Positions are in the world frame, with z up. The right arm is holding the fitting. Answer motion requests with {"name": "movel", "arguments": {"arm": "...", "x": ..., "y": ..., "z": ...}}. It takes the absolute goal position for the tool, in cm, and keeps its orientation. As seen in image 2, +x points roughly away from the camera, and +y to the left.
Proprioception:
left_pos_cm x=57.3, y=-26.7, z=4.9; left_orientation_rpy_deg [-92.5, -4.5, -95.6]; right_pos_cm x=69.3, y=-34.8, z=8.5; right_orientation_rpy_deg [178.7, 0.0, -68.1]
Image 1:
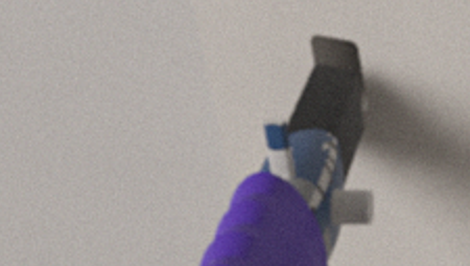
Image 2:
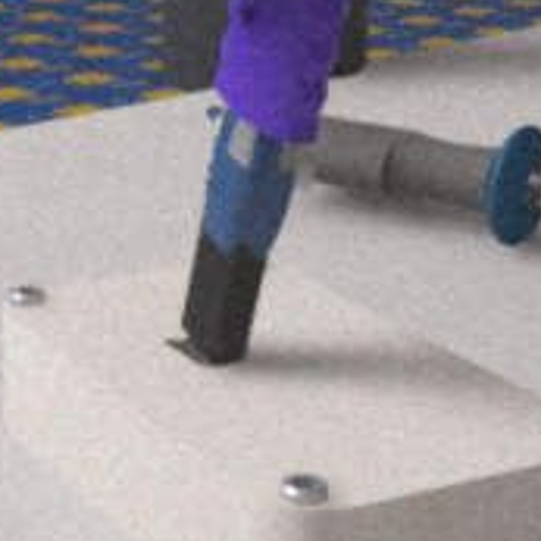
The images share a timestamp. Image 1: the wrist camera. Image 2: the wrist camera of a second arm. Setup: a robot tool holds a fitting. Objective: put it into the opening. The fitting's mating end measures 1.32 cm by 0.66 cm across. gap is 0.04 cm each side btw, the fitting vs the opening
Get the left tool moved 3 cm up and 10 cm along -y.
{"name": "movel", "arguments": {"arm": "left", "x": 57.3, "y": -36.7, "z": 7.9}}
